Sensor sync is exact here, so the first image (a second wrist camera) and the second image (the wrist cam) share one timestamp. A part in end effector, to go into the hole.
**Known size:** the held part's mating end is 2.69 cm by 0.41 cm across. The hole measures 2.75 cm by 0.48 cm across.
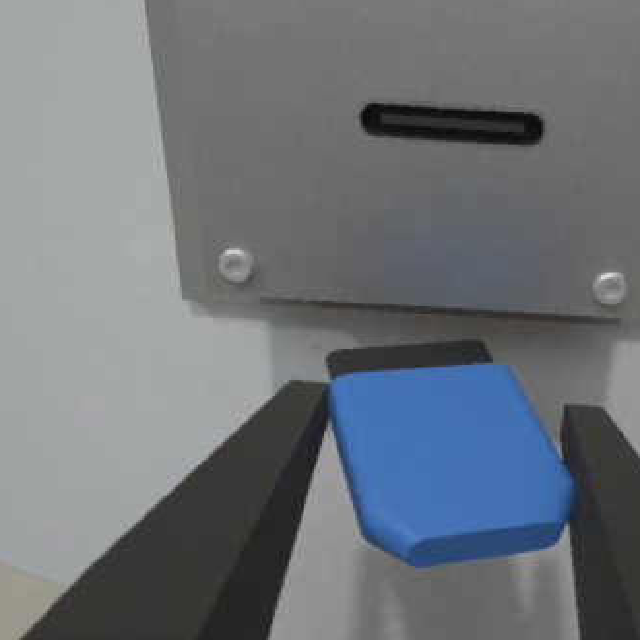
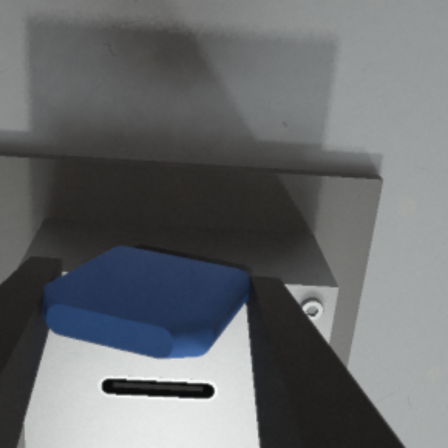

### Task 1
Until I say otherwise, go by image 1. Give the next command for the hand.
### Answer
Swing the part's back end 19° left and 5° to the near side, pivoting on its tip. Roll it 2° counterclockwise, as seen from its back end. Shift the part 0.6 mm right and 36.1 mm to the near side. Then guide it straight in.
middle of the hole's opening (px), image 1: (452,124)
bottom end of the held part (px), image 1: (407,354)
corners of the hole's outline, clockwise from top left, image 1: (361,101), (544,114), (541,147), (361,135)
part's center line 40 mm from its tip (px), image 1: (478,523)
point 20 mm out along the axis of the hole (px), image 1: (446,157)
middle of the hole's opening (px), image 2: (158,388)
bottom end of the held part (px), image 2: (191,263)
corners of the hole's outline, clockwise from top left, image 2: (102,377), (215,383), (213,399), (101,394)
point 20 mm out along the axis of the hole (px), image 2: (155,441)
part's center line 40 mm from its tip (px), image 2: (117,323)
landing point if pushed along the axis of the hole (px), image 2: (191,253)
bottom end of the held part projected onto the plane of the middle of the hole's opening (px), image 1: (409,339)
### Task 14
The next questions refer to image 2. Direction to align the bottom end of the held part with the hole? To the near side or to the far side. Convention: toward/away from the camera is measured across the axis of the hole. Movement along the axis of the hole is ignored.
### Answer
far side
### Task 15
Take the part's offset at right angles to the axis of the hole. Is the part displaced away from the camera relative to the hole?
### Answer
No
